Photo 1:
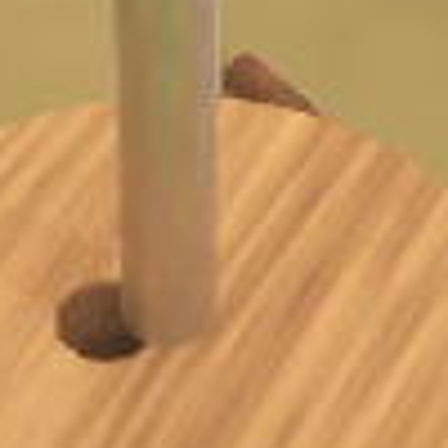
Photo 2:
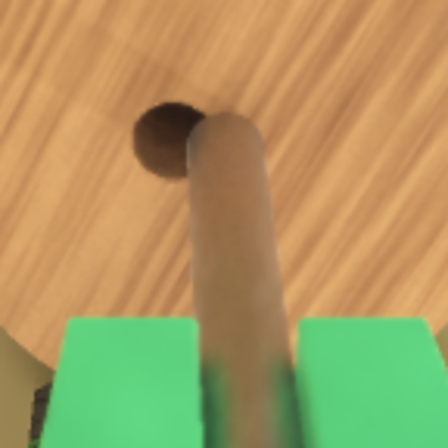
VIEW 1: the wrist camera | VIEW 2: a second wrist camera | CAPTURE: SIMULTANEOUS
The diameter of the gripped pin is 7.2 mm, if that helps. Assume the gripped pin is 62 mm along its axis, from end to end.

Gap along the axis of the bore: 0.1 mm
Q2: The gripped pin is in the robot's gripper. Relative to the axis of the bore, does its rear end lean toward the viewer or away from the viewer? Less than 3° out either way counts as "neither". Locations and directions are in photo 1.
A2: neither
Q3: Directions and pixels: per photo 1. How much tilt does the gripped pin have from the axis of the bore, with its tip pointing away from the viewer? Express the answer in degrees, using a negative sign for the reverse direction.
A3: 0
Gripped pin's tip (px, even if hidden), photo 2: (224, 144)
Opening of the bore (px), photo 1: (106, 319)
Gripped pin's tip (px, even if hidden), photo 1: (169, 318)
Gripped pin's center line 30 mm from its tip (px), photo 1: (166, 27)
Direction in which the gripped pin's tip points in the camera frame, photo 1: [0.03, 0.75, 0.67]
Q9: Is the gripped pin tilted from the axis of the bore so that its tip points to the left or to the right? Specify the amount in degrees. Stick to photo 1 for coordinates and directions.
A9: 0°
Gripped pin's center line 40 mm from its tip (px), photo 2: (244, 368)
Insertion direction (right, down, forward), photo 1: [0.03, 0.75, 0.67]
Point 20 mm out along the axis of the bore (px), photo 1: (99, 133)
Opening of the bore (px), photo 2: (173, 142)
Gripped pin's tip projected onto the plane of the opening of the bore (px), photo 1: (169, 320)
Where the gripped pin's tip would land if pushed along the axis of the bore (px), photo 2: (224, 143)
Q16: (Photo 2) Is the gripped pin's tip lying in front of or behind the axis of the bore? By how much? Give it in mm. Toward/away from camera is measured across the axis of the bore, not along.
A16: Behind, 0.4 mm
